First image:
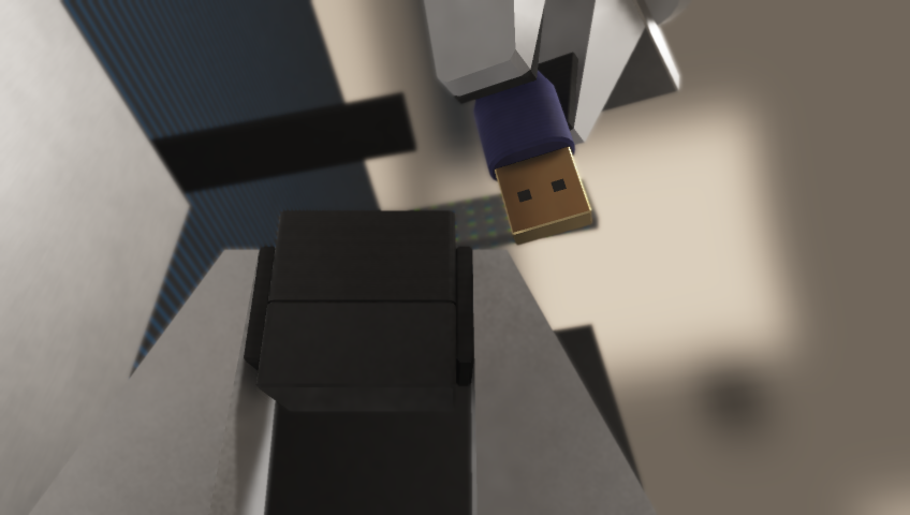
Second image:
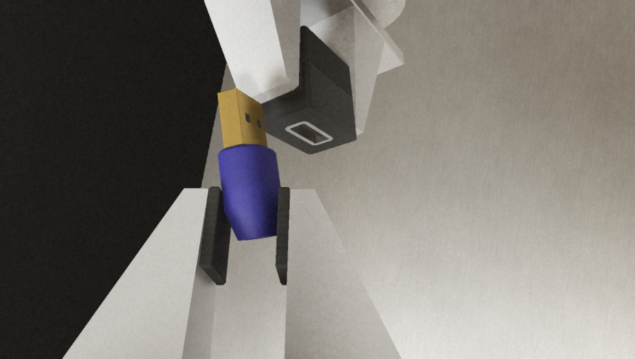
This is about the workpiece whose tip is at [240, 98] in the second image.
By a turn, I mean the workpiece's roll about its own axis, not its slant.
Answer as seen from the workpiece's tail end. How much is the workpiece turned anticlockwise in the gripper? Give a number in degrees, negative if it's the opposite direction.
+19
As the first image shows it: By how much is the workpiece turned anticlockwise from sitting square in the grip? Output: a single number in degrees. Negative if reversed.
-19
